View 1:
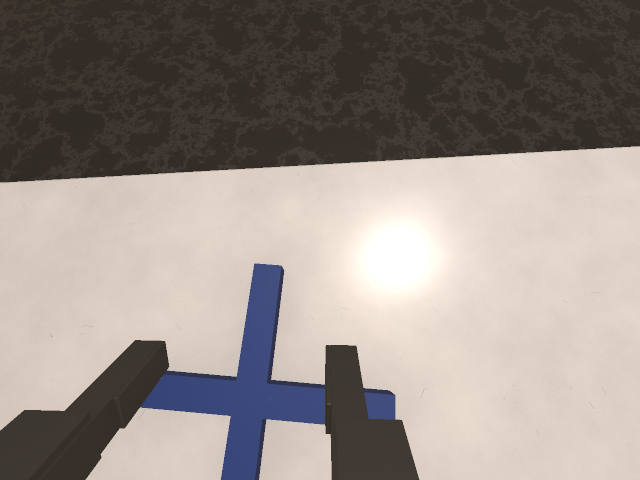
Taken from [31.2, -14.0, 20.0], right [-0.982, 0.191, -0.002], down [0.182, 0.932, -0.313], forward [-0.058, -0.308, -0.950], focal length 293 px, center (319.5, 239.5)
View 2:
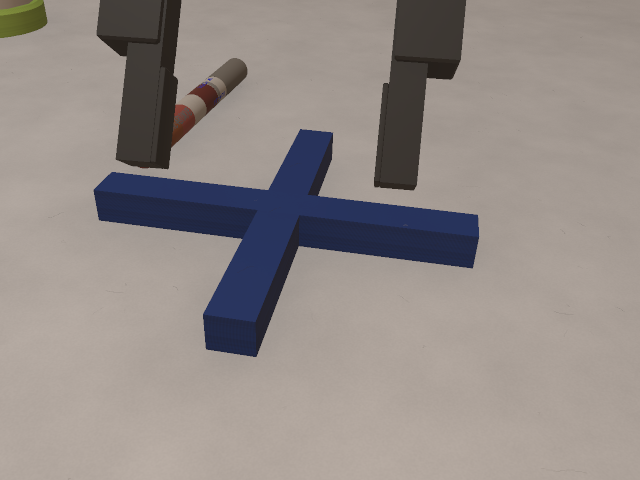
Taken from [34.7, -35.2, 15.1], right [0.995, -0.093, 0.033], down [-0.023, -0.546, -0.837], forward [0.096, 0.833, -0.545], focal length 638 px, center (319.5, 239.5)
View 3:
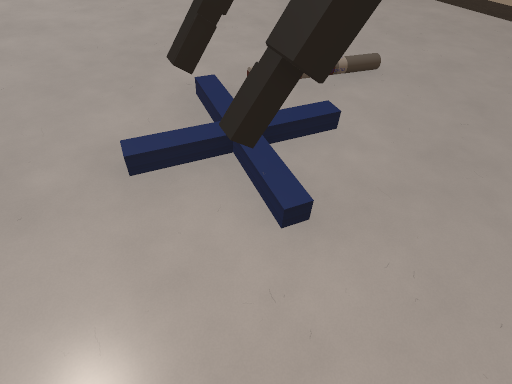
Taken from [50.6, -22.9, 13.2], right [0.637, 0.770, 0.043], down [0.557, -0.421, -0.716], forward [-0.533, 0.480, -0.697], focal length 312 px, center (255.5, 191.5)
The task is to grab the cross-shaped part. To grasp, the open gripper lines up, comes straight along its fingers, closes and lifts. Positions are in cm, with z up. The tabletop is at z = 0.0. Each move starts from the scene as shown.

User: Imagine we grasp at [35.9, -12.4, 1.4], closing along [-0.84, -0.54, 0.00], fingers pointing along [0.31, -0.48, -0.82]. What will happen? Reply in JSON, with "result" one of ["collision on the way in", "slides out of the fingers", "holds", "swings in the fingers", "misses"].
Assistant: {"result": "slides out of the fingers"}

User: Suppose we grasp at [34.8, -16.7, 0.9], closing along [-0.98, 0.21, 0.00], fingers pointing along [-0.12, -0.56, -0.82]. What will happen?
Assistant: It's held firmly, and lifts cleanly.

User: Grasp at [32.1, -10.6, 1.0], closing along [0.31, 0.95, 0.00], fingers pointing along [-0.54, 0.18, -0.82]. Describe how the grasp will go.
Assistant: It's held firmly, and lifts cleanly.

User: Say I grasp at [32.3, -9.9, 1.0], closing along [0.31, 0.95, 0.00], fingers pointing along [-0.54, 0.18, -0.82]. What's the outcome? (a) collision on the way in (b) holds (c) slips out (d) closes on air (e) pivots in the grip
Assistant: b

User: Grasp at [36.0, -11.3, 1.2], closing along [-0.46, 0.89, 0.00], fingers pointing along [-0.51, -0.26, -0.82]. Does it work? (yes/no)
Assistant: no

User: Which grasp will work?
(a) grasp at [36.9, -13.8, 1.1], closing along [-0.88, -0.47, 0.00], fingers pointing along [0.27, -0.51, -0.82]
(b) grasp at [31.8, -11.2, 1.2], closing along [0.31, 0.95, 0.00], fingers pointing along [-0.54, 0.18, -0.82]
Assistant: (b)

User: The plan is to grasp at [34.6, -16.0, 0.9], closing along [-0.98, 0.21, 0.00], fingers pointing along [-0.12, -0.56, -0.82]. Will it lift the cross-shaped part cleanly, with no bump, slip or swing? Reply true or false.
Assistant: true

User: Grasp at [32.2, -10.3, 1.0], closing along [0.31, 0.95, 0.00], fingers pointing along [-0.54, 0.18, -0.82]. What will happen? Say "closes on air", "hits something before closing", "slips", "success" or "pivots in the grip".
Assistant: success
